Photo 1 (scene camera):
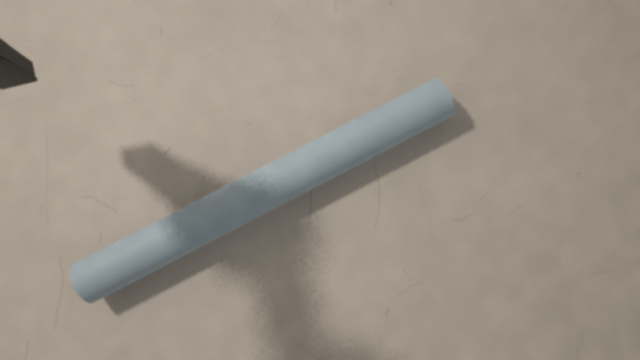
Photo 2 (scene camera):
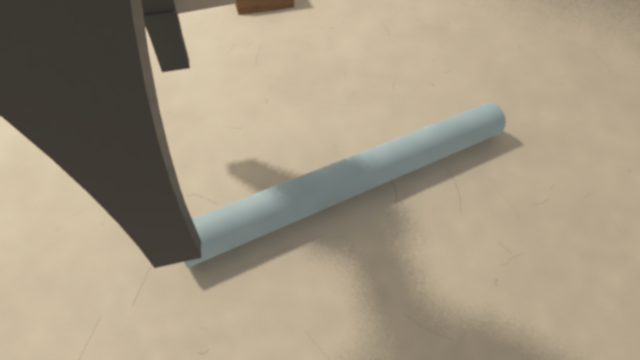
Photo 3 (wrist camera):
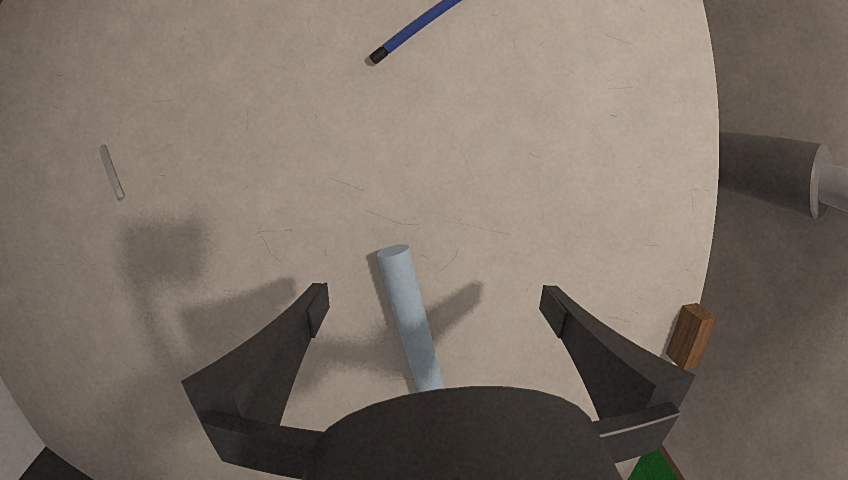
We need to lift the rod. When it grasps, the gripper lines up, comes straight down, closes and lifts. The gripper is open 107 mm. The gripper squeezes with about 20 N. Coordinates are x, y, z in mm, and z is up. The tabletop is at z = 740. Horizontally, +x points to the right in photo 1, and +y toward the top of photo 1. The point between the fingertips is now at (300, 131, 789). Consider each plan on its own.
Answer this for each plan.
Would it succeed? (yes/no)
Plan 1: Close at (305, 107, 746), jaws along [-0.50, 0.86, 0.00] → yes
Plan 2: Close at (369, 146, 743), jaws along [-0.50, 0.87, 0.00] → yes
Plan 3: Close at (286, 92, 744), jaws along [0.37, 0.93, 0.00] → no
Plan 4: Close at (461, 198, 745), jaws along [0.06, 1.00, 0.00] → no
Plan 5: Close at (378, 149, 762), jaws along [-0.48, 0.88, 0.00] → no
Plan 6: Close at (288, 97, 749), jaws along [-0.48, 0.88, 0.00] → no
